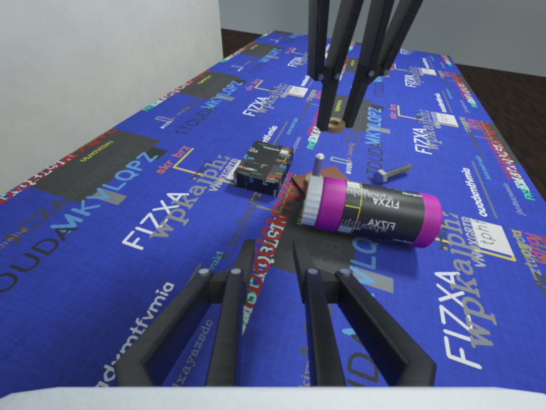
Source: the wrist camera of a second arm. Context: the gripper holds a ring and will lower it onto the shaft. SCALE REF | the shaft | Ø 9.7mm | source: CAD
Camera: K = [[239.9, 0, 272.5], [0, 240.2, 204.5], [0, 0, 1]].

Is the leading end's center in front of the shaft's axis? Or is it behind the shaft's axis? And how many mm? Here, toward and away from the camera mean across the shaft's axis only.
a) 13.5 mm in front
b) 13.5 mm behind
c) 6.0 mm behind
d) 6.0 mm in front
c
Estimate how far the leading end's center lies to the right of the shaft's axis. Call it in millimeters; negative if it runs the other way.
5.4
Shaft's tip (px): (320, 155)
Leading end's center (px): (332, 128)
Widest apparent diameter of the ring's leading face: 22 px
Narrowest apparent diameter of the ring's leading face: 11 px
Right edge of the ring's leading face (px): (343, 129)
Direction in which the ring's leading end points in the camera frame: [-0.03, 0.69, 0.72]
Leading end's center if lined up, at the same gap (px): (326, 129)
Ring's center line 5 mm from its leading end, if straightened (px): (334, 123)
